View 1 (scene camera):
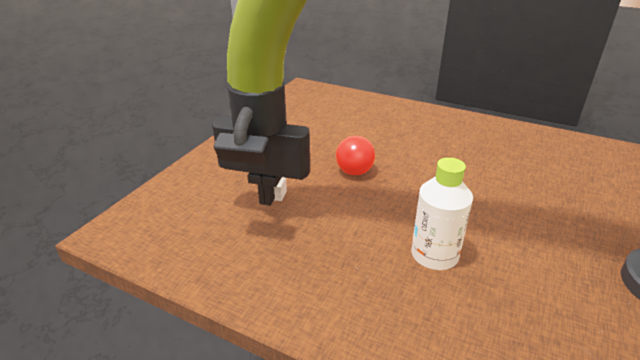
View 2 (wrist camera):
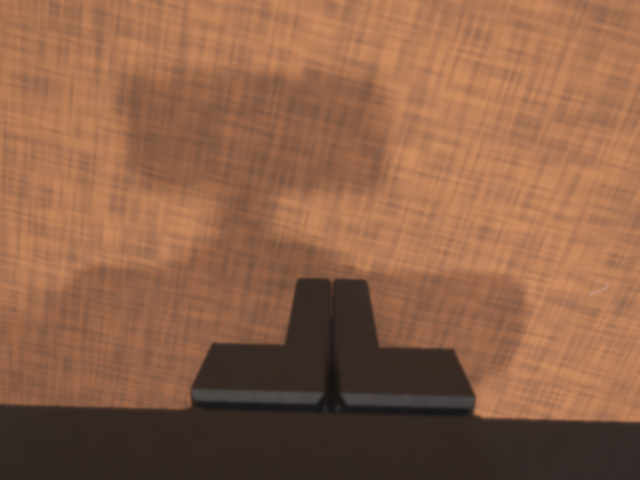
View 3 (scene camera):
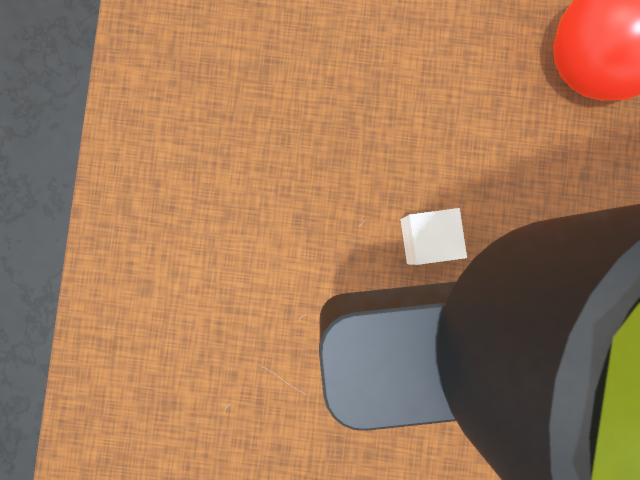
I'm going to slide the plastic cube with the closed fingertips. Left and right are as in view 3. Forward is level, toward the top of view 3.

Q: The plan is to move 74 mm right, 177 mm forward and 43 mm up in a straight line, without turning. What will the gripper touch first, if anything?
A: The plastic cube
